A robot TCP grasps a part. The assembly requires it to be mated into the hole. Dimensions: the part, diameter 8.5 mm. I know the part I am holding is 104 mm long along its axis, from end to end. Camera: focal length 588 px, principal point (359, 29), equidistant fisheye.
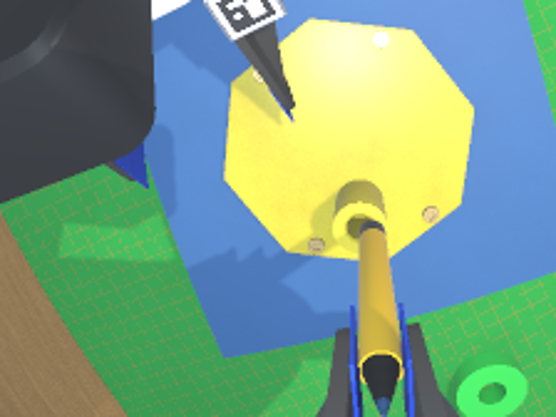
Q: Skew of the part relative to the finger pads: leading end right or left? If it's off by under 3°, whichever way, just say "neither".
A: neither

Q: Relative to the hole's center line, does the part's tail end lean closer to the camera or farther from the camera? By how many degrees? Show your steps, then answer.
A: If it were straight, the part would be seen about 21° from end-on
It's seen about 18° from end-on
Its tail end leans 21 - 18 = 3° closer to the camera, so its leading end points farther from the camera
So: 3° closer

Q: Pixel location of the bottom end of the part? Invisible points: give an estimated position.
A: (372, 231)

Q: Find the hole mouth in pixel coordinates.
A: (360, 228)

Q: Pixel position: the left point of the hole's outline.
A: (346, 228)

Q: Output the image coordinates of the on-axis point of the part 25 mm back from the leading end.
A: (373, 257)

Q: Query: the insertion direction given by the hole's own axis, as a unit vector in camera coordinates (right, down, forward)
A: [-0.01, -0.02, 1.00]

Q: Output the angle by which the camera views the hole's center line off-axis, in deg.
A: 21

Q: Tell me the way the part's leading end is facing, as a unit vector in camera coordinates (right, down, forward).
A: [0.00, 0.04, 1.00]

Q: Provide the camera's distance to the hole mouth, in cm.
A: 19.7 cm

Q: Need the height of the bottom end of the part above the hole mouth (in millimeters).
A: 2.5

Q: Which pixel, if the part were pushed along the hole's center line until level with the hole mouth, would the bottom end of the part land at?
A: (372, 228)

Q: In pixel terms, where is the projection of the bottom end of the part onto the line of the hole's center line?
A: (360, 231)
